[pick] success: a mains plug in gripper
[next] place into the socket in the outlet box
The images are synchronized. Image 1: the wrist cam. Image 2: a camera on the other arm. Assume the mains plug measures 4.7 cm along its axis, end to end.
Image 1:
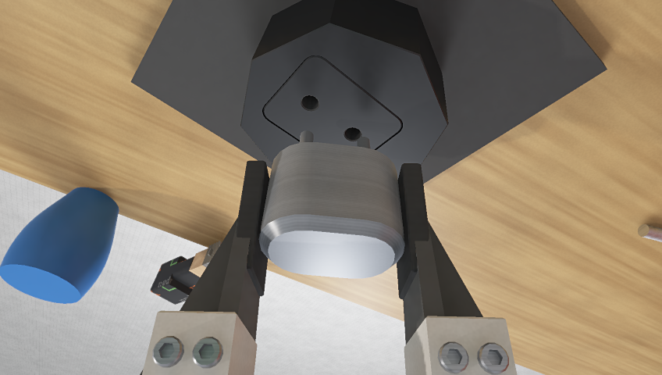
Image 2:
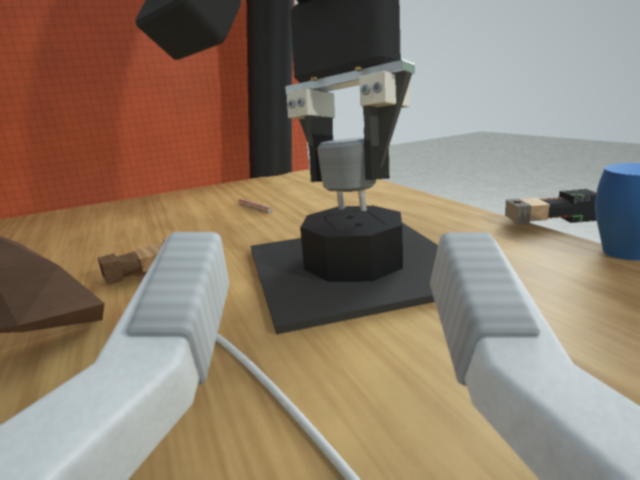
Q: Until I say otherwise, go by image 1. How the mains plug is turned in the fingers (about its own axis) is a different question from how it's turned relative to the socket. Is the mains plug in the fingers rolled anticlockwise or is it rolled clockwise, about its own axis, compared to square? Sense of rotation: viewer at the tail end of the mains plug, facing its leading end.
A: clockwise
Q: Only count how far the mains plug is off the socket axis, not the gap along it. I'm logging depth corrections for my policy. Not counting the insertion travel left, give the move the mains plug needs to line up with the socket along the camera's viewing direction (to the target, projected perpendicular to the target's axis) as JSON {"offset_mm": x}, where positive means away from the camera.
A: {"offset_mm": -2.3}
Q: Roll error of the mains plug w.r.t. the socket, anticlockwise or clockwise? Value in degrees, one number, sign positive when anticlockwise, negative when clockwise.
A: +32
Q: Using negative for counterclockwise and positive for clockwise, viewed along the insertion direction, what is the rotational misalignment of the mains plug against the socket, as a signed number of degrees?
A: -32°
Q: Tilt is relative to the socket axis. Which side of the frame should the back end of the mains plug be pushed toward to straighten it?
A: Left
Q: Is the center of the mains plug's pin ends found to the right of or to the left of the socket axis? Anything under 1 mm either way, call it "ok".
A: right
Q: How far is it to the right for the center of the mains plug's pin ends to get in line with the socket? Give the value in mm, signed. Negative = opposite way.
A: -2.2
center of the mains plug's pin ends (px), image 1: (335, 137)
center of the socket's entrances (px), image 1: (332, 119)
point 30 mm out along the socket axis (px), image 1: (320, 183)
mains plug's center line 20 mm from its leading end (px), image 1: (333, 181)
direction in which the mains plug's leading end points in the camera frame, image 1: [0.03, -0.74, 0.67]
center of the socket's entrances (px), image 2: (353, 220)
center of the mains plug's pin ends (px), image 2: (352, 210)
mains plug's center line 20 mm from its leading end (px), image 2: (348, 180)
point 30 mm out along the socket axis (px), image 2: (350, 176)
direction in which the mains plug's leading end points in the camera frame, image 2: [0.14, 0.95, 0.28]
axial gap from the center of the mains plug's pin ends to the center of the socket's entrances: 6.4 mm
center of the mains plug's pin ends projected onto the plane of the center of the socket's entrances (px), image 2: (353, 219)
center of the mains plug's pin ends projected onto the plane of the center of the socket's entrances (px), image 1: (337, 125)
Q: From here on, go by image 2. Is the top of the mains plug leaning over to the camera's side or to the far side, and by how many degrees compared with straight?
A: To the far side, 3 degrees.
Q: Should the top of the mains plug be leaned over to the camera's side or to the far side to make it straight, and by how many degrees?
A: To the camera's side, 3 degrees.
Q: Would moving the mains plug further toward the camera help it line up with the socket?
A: Yes
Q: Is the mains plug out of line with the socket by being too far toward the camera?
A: No
